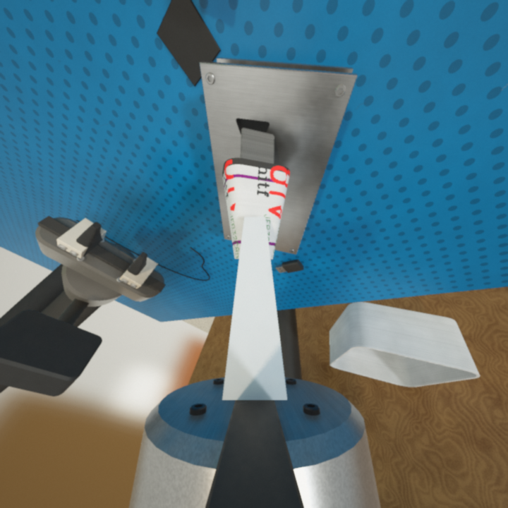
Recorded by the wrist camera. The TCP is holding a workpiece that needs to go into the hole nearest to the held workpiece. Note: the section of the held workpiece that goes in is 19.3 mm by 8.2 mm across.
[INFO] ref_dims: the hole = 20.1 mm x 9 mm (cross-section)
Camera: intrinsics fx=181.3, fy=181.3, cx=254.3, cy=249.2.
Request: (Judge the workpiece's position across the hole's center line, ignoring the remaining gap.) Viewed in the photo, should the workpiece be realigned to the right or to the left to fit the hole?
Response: Left

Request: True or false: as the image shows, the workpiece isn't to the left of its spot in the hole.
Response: True

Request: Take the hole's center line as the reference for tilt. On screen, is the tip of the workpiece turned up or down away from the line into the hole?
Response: up

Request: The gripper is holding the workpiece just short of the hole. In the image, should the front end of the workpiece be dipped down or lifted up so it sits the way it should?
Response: down

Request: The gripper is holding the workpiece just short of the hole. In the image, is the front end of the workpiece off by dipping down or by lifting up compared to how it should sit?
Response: up

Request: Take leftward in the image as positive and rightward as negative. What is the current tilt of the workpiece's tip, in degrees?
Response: 11°

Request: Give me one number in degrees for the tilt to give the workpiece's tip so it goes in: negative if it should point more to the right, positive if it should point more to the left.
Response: -11°

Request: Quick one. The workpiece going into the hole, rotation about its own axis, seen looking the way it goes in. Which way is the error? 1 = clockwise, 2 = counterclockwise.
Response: 1

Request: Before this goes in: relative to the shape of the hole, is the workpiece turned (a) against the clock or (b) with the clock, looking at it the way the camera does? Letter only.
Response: b

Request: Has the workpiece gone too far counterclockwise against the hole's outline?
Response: No

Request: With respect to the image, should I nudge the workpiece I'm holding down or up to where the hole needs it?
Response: up

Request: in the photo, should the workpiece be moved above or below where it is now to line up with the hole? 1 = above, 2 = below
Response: 1

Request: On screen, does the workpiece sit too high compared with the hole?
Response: No
